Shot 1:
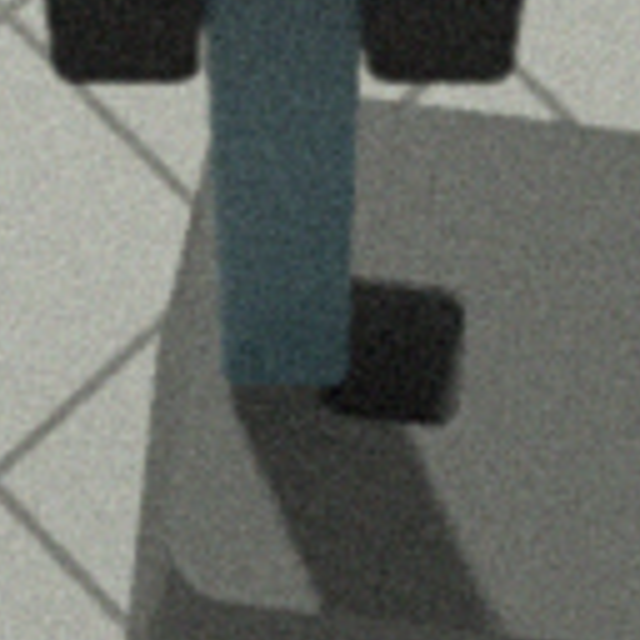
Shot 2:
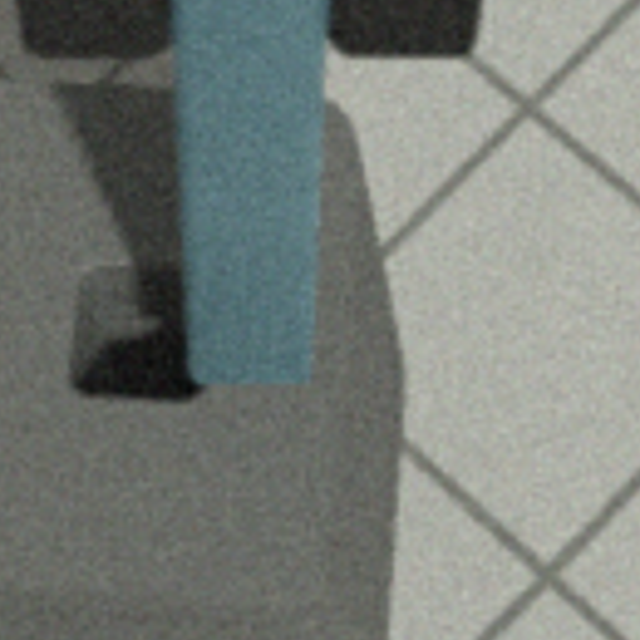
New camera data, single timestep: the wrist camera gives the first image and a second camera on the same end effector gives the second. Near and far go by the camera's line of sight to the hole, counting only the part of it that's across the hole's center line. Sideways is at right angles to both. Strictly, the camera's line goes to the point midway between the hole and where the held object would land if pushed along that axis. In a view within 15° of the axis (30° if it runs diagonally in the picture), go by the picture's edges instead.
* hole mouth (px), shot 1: (394, 352)
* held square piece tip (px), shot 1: (283, 325)
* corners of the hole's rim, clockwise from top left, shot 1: (330, 277), (468, 294), (459, 429), (318, 411)
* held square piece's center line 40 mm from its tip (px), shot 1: (283, 70)
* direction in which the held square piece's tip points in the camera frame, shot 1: [0.03, 0.44, 0.90]
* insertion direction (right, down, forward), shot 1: [-0.08, 0.42, 0.91]
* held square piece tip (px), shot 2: (249, 324)
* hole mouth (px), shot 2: (141, 329)
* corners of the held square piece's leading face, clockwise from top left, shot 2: (188, 266), (311, 266), (312, 384), (187, 384)
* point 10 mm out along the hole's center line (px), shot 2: (118, 273)
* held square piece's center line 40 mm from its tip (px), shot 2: (249, 77)
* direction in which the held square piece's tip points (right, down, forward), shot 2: [0.03, 0.44, 0.90]
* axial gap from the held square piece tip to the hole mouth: 2.3 mm
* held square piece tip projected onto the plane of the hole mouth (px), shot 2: (253, 337)
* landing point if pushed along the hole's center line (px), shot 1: (279, 337)
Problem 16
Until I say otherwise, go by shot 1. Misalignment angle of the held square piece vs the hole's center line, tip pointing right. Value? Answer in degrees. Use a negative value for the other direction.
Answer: 6
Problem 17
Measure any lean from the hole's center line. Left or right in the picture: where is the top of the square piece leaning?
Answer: Left
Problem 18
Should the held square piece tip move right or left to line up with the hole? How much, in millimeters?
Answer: right, 7.1 mm
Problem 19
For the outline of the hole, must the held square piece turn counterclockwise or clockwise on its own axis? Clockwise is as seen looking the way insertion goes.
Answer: clockwise
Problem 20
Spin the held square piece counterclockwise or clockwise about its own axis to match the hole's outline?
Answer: clockwise
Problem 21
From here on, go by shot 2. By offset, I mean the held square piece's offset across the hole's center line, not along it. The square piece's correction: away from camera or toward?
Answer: Away from the camera.
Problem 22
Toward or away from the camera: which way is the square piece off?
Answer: Toward the camera
